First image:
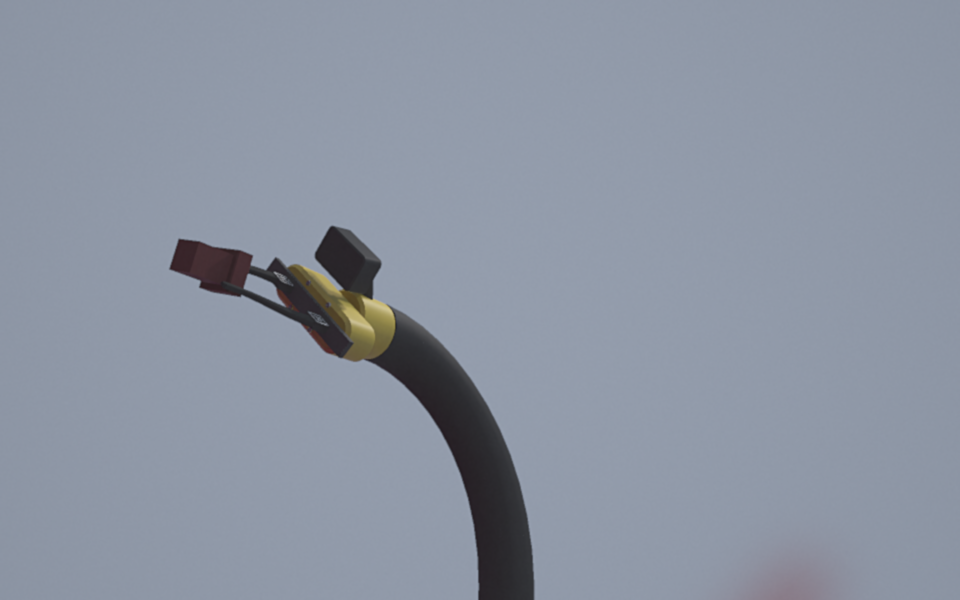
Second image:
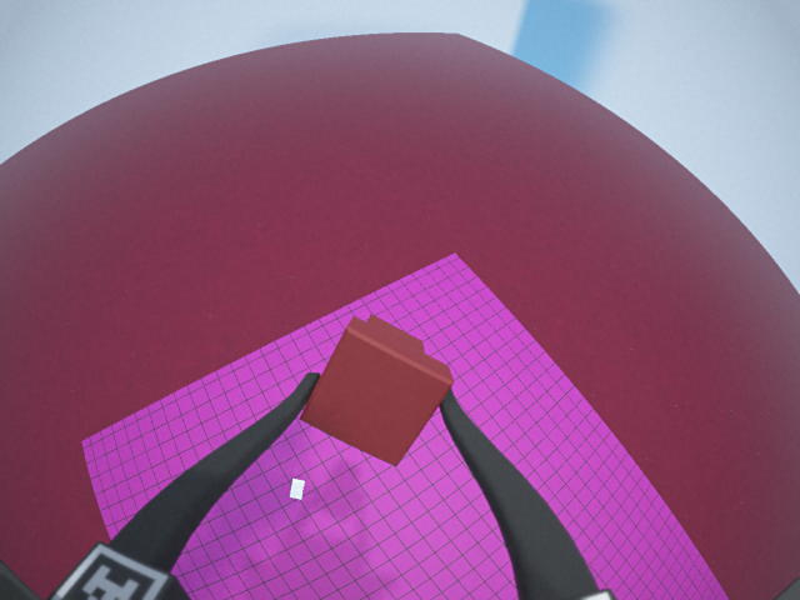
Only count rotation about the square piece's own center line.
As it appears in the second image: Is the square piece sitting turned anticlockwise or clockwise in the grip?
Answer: clockwise
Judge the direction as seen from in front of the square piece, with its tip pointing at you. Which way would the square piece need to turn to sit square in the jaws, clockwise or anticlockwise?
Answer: clockwise
